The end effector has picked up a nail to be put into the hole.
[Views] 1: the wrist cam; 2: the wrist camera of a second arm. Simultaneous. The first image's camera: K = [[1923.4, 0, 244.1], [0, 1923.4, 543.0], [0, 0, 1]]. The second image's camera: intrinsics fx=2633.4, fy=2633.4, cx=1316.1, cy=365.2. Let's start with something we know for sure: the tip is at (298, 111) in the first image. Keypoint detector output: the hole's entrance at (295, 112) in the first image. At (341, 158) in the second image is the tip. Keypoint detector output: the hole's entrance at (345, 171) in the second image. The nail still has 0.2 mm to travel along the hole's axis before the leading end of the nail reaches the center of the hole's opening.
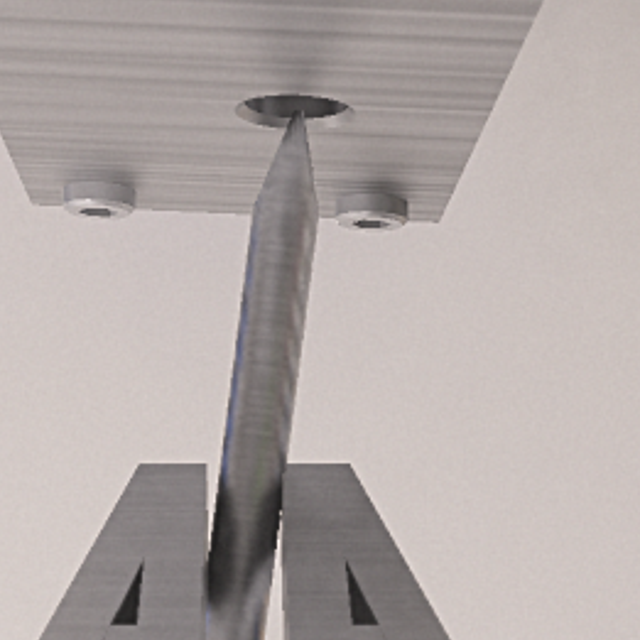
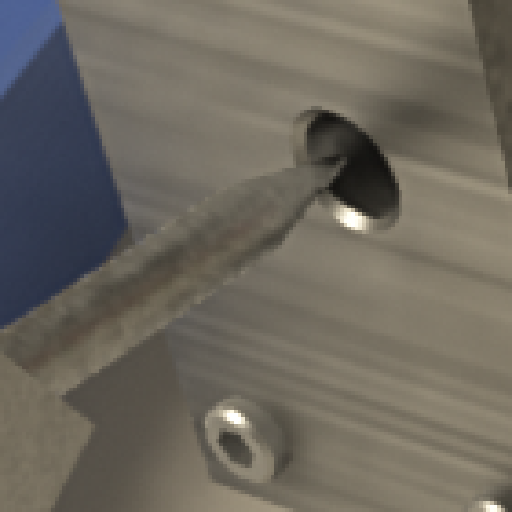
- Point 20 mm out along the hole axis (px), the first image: (282, 436)
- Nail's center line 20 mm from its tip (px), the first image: (257, 437)
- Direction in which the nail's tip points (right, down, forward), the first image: [0.13, -0.99, 0.00]
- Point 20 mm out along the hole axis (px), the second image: (46, 368)
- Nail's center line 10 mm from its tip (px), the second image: (191, 258)
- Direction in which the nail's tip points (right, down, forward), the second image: [0.52, -0.55, 0.65]
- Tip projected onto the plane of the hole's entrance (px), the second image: (343, 157)
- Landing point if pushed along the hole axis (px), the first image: (299, 108)
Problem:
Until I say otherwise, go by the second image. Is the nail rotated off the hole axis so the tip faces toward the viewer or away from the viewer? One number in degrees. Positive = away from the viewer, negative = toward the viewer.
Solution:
-6.1
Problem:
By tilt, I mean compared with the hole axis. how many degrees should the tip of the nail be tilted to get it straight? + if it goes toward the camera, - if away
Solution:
-6.1°
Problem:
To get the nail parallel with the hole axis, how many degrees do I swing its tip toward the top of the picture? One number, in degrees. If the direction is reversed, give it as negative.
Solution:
-0.2
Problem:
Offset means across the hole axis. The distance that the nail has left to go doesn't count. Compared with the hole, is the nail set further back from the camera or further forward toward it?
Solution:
Further forward
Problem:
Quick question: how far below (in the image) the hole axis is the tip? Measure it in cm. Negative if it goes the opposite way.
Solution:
-0.1
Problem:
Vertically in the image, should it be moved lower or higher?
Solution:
Lower
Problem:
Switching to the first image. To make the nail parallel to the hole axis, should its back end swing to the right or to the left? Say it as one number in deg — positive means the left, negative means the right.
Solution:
-4.9
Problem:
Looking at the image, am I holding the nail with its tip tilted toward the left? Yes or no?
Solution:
No
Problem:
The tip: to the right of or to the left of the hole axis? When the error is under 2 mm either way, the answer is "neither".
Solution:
neither
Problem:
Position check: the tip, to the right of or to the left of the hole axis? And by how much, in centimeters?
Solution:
0.0 cm
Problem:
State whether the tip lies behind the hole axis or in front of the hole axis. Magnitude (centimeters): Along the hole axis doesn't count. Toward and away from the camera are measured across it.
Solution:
0.1 cm in front
